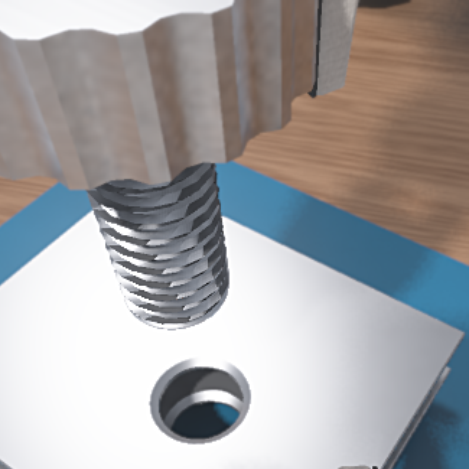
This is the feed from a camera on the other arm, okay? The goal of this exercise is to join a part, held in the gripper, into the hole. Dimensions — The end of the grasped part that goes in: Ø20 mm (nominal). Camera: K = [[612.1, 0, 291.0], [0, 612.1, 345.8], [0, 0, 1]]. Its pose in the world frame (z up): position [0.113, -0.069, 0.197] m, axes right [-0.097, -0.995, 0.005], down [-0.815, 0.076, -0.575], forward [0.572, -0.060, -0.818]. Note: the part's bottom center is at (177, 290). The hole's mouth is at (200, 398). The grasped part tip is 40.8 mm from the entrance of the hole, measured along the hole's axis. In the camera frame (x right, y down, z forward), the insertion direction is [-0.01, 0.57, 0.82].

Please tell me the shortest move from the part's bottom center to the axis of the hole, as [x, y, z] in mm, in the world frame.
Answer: [0.8, 0.5, 0.0]
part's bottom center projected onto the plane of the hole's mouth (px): (202, 401)

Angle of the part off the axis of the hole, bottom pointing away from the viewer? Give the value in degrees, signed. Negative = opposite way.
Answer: 0

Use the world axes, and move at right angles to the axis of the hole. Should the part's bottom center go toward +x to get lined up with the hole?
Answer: yes
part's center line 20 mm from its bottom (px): (158, 207)

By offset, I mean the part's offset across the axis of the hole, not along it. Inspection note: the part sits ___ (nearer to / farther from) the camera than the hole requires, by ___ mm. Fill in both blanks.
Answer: Nearer to, 1 mm

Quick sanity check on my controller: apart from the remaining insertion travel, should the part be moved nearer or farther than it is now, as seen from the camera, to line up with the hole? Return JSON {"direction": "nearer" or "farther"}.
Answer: {"direction": "farther"}
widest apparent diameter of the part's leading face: 99 px
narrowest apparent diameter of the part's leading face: 74 px
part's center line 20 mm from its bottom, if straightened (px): (158, 207)
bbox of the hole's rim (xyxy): [157, 362, 243, 436]
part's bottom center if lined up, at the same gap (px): (174, 286)

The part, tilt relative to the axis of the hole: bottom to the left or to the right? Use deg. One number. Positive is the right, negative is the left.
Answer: 0

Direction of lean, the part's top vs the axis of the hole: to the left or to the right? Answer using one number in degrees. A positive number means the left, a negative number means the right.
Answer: 0

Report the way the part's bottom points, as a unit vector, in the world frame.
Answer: [0.00, 0.00, -1.00]
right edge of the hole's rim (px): (242, 388)

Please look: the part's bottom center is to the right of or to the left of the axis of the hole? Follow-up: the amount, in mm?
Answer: 0 mm

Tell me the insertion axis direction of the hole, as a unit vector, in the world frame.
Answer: [0.00, 0.00, -1.00]
